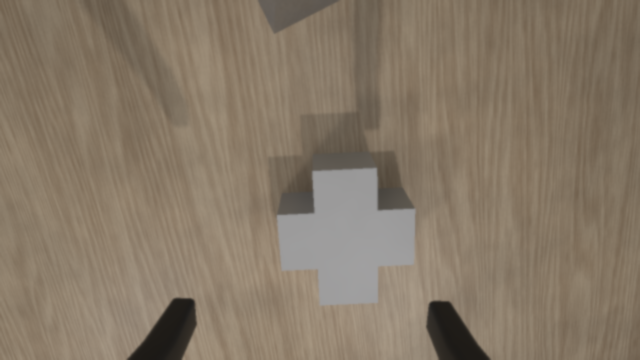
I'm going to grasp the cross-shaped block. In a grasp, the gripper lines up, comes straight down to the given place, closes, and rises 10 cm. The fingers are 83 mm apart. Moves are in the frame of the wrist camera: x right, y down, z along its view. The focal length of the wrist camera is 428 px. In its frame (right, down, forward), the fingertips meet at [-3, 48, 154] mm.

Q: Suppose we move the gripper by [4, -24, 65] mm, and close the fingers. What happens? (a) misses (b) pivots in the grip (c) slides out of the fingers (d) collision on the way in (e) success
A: d
